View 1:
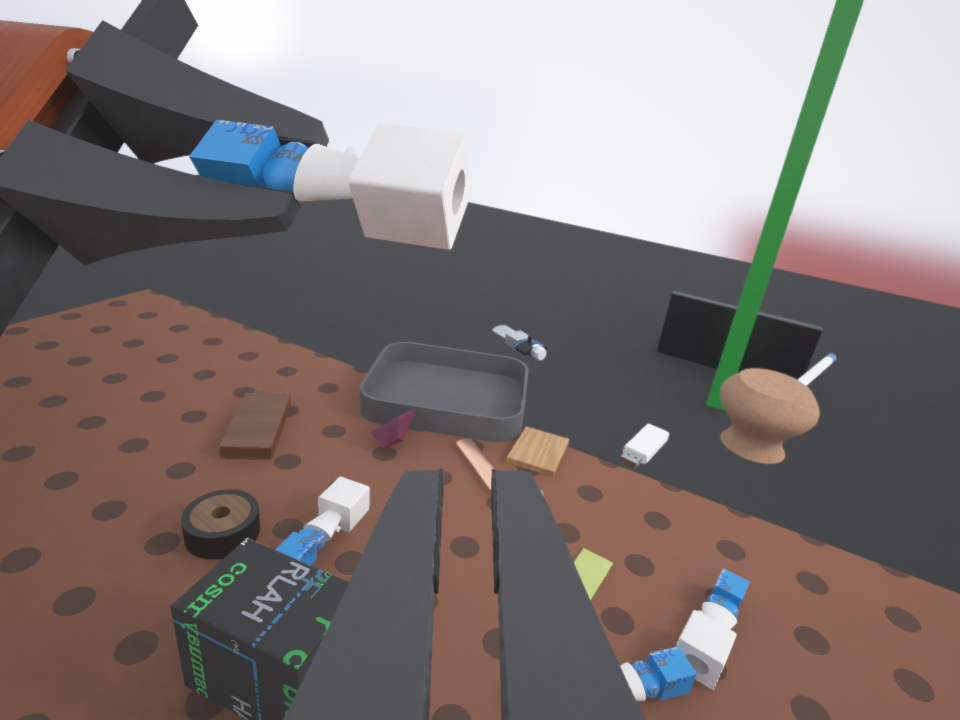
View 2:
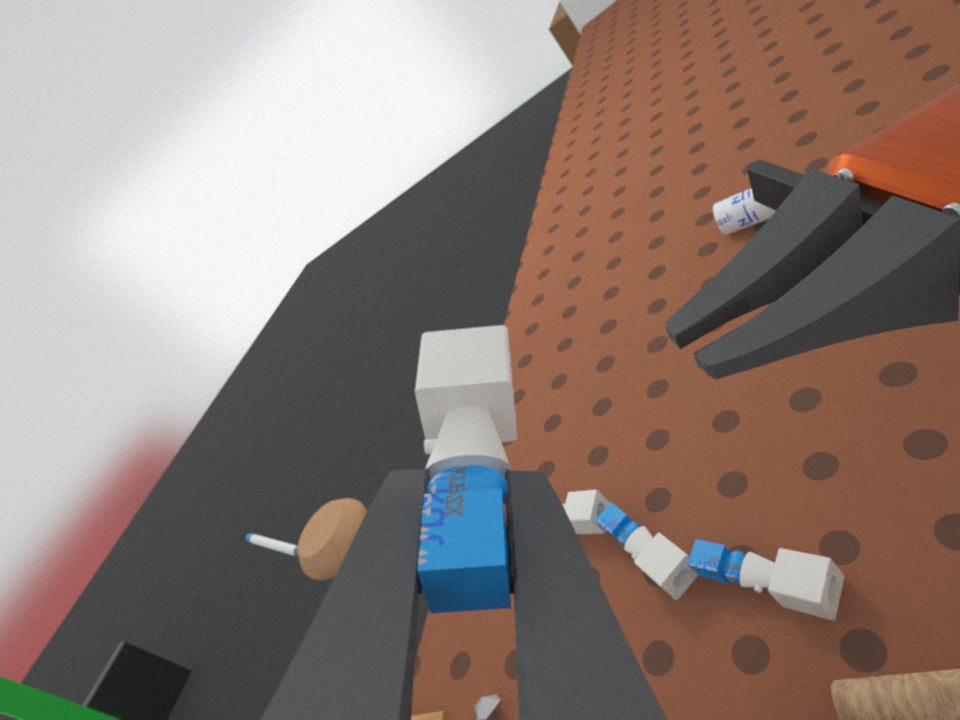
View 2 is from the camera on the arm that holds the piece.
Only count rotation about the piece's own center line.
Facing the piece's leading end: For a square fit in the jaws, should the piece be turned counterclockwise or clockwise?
Counterclockwise
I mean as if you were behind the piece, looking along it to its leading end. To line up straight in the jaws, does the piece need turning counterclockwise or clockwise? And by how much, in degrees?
7° clockwise
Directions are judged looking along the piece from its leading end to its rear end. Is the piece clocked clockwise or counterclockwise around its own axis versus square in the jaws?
Clockwise
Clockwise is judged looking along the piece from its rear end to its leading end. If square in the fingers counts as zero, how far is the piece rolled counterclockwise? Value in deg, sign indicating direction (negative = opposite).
7
